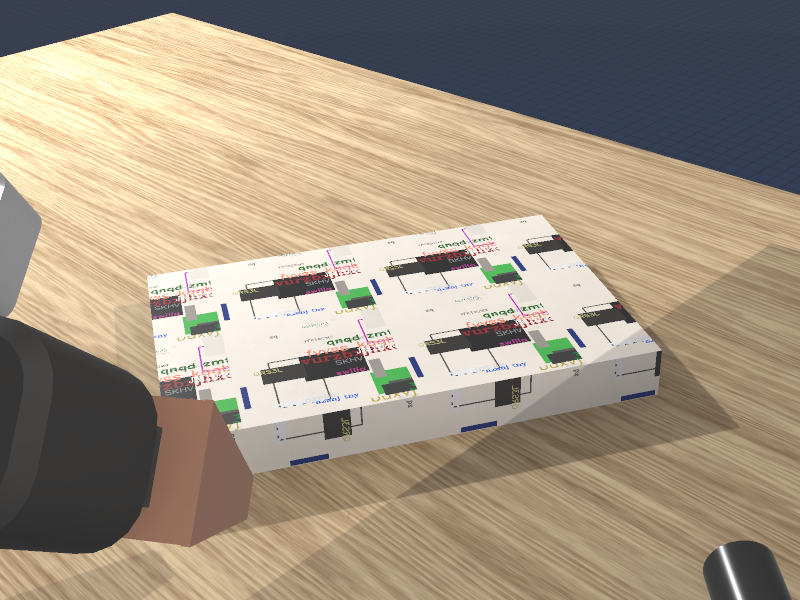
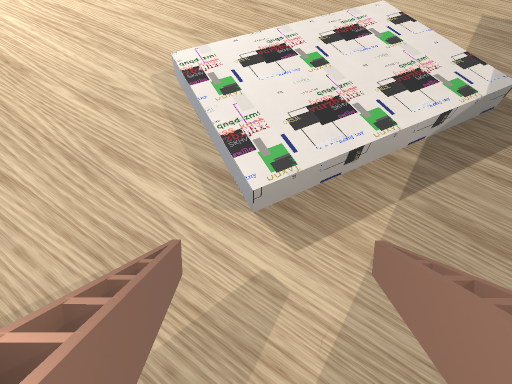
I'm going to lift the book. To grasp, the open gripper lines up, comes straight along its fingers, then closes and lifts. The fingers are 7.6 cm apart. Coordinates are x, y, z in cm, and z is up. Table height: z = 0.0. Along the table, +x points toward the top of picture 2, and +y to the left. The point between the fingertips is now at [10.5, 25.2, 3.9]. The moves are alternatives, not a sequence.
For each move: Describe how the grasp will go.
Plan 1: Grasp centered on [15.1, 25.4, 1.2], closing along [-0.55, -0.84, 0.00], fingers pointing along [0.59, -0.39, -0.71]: It slips out as the fingers close.
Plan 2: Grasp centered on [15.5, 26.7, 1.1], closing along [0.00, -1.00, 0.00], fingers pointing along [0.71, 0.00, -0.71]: It slips out as the fingers close.
